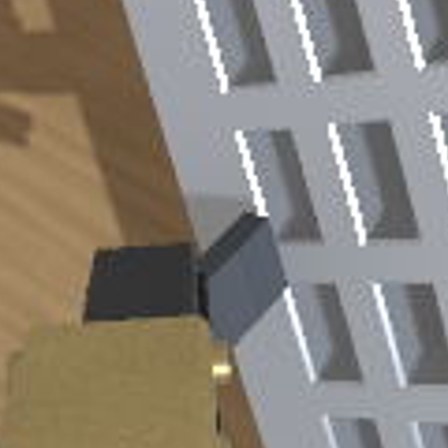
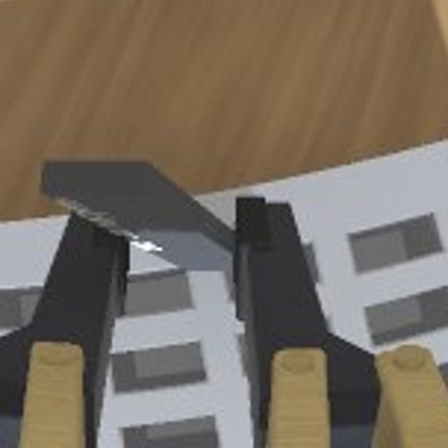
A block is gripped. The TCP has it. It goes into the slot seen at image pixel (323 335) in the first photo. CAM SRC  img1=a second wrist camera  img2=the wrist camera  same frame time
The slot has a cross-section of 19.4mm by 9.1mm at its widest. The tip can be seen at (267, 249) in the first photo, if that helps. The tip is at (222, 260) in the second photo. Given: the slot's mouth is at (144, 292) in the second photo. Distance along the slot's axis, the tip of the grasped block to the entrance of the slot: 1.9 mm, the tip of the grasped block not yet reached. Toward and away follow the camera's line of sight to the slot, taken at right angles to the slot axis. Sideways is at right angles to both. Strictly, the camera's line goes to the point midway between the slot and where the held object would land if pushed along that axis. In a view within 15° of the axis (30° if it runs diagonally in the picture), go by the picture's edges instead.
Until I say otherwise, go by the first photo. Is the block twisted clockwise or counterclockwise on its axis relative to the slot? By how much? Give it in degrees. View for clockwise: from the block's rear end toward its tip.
Clockwise, 11.3°
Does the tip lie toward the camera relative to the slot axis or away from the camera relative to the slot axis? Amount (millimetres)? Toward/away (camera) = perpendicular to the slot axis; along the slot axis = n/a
Toward, 7.2 mm
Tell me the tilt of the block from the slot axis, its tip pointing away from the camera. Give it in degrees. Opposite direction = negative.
-12.8
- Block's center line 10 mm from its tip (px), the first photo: (230, 288)
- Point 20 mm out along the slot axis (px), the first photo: (257, 402)
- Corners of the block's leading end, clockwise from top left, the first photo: (245, 210), (269, 216), (289, 286), (265, 279)
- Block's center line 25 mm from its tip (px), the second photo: (191, 241)
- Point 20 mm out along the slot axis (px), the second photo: (133, 291)
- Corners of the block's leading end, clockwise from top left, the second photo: (188, 250), (258, 249), (257, 270), (187, 271)
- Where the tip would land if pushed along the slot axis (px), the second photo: (222, 260)
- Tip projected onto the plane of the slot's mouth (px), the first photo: (274, 243)
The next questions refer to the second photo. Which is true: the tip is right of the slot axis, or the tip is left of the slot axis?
Right
